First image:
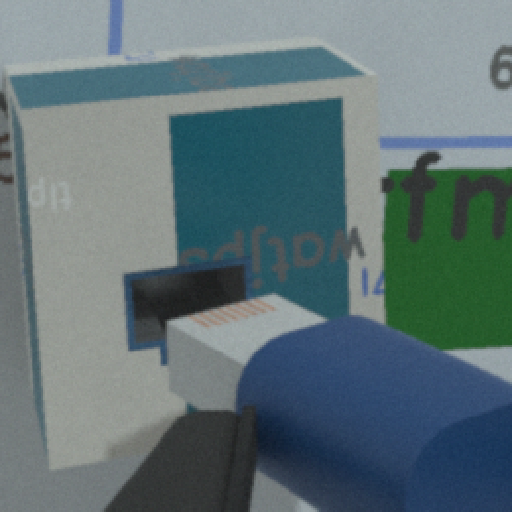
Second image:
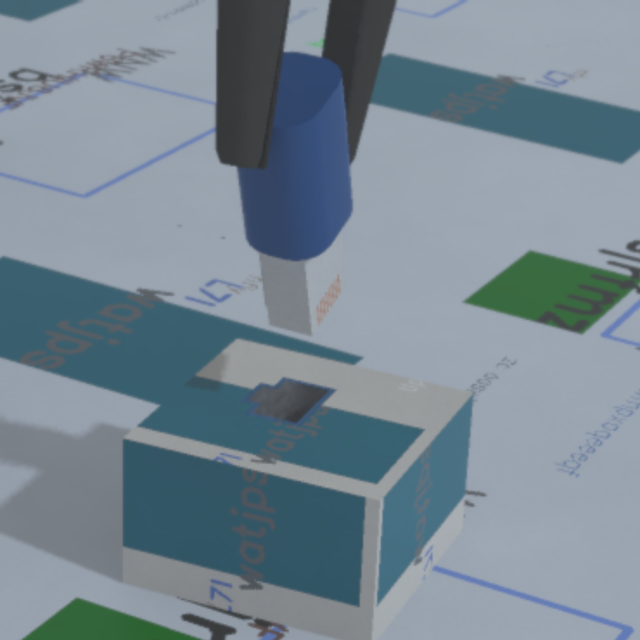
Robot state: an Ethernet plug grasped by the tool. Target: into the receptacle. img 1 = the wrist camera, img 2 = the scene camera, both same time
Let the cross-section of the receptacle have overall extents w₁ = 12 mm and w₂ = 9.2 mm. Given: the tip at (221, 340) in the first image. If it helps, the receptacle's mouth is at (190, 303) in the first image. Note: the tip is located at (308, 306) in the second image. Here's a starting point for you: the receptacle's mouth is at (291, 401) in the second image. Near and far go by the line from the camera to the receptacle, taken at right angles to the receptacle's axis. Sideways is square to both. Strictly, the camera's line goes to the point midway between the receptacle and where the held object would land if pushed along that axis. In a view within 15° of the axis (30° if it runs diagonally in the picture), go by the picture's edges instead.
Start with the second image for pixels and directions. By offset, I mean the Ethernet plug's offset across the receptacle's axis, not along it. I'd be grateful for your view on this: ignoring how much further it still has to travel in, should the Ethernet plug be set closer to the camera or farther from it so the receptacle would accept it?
farther
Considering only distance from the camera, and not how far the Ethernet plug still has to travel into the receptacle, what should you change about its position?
Move it farther from the camera
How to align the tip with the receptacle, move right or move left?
Left
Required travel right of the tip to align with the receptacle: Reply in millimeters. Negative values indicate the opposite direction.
-1.9
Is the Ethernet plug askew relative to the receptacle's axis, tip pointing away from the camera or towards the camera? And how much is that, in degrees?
18° away
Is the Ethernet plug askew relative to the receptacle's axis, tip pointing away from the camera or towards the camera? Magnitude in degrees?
18° away
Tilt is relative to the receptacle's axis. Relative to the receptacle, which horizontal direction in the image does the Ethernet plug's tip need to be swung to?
Left
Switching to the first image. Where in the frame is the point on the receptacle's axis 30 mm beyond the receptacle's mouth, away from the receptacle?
(259, 426)
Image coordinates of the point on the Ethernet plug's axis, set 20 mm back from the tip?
(346, 409)
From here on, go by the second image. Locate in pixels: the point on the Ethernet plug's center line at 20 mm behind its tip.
(297, 195)
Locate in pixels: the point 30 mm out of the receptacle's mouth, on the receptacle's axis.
(299, 207)
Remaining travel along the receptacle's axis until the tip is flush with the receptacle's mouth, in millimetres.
15.6 mm
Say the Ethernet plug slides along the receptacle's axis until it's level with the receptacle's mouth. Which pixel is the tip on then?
(304, 404)
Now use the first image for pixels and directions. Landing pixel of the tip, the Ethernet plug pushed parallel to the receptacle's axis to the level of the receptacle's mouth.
(189, 285)
